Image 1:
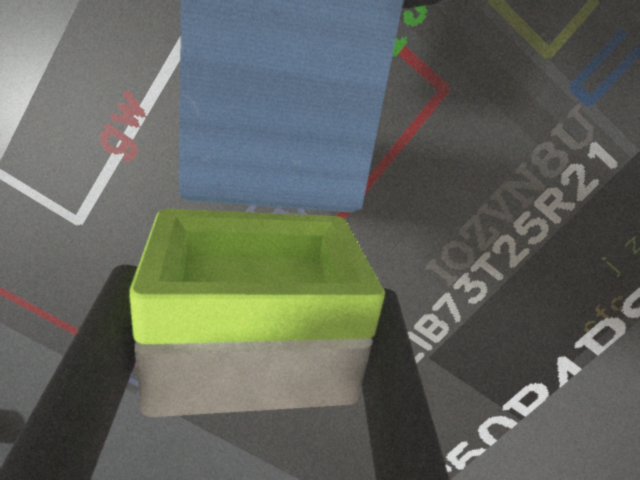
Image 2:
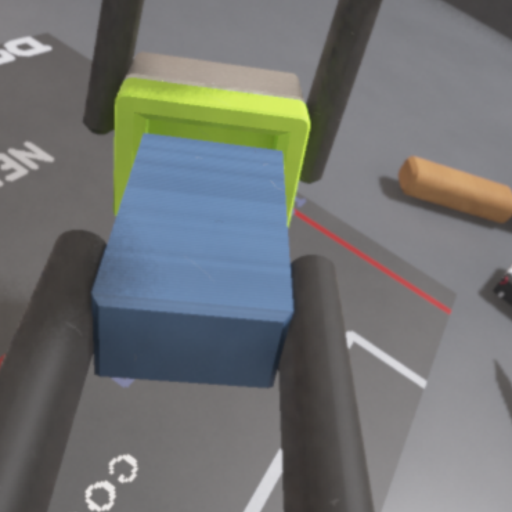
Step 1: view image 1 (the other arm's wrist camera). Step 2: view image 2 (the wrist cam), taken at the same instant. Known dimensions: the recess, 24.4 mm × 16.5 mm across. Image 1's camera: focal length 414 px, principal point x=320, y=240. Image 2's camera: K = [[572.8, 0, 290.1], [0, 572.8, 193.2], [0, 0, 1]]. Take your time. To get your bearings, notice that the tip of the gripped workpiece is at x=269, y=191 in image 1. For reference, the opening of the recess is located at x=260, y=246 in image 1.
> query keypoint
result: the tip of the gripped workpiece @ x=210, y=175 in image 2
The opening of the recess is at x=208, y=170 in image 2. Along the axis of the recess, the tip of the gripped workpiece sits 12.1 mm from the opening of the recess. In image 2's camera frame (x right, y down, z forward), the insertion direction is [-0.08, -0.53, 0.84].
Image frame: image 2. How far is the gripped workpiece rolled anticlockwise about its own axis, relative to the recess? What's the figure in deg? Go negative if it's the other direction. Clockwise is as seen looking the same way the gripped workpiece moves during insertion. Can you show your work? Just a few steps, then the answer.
Across its tip, its midline runs from x=148, y=167 to x=270, y=182
Matched to the recess, that would run from x=148, y=167 to x=269, y=182
So it's rolled about 0°
=> 0
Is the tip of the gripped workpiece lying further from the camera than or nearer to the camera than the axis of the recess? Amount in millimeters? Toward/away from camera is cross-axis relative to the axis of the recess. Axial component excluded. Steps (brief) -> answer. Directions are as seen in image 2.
Image 2: tip at x=210, y=175, recess at x=208, y=170
Image 1: tip at x=269, y=191, recess at x=260, y=246
Let g be the gap along the axis, d the offset away from image 2's camera, and s the offset to the right in image 2
s ≈ 0.4 mm
In image 2 it looks 0.7 mm out along the axis: 0.5 g + 0.87 d = 0.7
In image 1 it looks 7.6 mm out along the axis: 0.87 g + 0.48 d - 0.07 s = 7.6
Solving: g = 12.2 mm, d = -6.2 mm
=> 6.2 mm nearer
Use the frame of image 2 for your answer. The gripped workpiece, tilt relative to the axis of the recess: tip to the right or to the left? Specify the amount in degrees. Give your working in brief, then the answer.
Tip at x=210, y=175
30 mm back along its center line: x=193, y=310
If it were straight, that would be at x=201, y=300
The difference has a component of 6.3 px to the left
At about 8.27 px/mm, that's 6.3 / 8.27 = 0.8 mm
Its tail end leans asin(0.8 / 30) = 2° that way, so its tip points to the right
=> 2° right
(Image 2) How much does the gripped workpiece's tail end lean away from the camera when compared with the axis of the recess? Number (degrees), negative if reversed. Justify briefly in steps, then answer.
If it were straight, the gripped workpiece would be seen about 30° from end-on
It's seen about 34° from end-on
Its tail end leans 34 - 30 = 4° further from the camera, so its tip points nearer to the camera
=> 4
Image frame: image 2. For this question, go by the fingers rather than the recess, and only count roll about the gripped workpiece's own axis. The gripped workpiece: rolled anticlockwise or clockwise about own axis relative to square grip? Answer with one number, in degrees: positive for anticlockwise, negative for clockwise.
0
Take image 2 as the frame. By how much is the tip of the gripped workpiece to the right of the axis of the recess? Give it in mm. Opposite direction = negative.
0.4
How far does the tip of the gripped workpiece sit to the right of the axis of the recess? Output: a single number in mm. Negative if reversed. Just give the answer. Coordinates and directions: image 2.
0.4
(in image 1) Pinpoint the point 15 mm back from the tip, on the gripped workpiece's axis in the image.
x=281, y=72
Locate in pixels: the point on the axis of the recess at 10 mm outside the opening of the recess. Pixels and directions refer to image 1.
x=265, y=188
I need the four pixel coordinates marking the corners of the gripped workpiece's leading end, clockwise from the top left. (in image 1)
x=194, y=171, x=330, y=183, x=351, y=212, x=187, y=200
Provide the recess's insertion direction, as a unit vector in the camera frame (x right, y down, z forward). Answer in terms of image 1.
[-0.14, 0.88, 0.46]
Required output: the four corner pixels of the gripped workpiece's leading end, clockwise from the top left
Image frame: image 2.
x=150, y=136, x=275, y=152, x=264, y=210, x=147, y=197
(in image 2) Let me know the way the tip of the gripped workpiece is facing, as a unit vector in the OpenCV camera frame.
[-0.05, -0.58, 0.81]
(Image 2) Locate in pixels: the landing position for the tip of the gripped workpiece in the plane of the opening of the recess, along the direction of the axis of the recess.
x=212, y=141
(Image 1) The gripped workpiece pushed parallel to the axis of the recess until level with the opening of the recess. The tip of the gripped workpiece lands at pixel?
x=262, y=267
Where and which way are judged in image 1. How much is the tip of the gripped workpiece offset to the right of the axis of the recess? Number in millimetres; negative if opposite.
0.5
